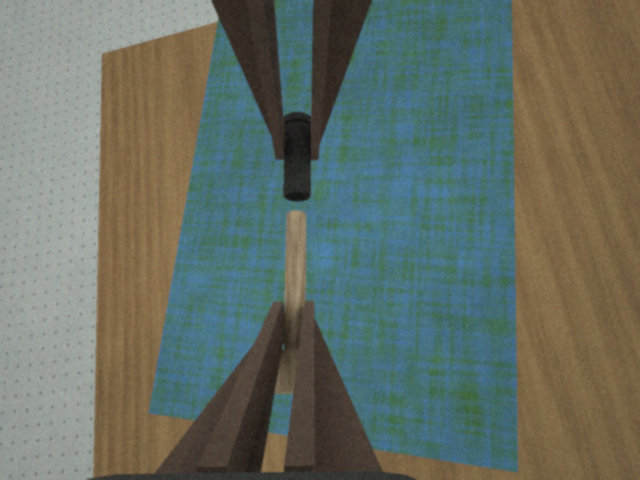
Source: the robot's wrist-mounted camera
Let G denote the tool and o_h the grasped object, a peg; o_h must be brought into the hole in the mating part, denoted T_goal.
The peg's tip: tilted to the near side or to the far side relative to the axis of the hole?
far side

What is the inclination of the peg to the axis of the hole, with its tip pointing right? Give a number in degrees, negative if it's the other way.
0

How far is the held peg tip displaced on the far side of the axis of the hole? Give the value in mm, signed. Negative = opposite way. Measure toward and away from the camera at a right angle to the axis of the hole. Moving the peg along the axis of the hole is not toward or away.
5.0

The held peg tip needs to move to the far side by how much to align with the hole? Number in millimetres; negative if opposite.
-5.0
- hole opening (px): (296, 196)
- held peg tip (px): (296, 215)
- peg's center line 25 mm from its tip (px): (295, 262)
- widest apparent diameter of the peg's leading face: 19 px
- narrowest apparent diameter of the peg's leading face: 9 px
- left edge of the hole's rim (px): (285, 196)
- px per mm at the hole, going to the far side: 0.8
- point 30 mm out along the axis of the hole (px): (296, 256)
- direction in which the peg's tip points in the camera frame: [-0.01, -0.92, 0.39]
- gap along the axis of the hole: 7.5 mm
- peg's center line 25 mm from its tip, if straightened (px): (295, 264)
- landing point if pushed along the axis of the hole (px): (296, 200)
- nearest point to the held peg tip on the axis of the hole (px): (296, 211)
